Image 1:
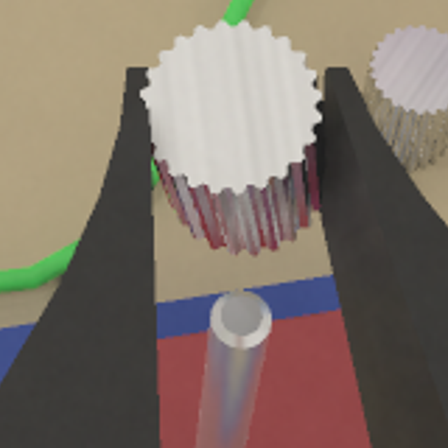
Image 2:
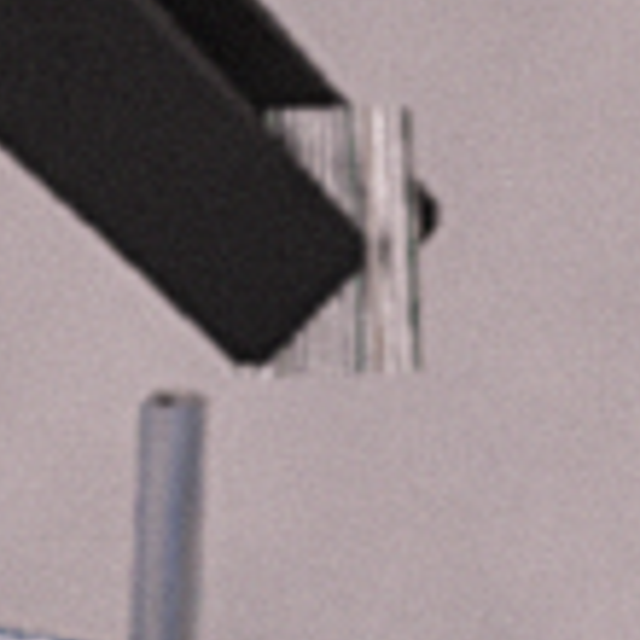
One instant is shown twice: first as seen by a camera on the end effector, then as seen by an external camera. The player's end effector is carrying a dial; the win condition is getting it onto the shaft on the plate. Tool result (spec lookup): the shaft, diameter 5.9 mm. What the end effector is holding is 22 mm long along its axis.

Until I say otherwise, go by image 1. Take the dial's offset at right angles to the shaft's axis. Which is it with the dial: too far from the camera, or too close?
Too far from the camera, 13.2 mm.

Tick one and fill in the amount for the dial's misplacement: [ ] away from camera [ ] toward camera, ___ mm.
Away from camera, 13.2 mm

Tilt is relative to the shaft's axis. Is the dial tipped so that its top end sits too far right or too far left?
left

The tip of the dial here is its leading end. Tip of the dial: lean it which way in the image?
Left

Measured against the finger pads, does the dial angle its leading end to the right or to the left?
right

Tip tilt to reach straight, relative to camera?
9° toward the camera.

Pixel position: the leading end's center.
(246, 176)

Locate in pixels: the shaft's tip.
(241, 315)

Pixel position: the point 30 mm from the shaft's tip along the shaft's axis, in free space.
(263, 185)

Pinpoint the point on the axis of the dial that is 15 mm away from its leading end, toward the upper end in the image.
(235, 129)

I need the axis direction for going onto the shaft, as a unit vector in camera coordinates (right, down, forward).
[0.00, 0.50, 0.87]

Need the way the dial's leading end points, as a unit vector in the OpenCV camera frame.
[0.13, 0.37, 0.92]

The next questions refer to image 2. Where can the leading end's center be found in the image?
(326, 372)

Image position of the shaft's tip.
(175, 388)

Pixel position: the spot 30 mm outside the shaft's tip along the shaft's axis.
(189, 29)

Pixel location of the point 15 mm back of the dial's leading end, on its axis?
(318, 190)

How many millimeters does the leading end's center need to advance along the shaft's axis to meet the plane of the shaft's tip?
3.0 mm

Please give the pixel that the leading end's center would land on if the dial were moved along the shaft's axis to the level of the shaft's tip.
(325, 408)

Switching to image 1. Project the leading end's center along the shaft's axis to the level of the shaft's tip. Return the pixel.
(244, 189)

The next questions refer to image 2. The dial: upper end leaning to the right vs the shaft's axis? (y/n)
no

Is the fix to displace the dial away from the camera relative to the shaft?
Yes

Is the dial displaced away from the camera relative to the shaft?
No
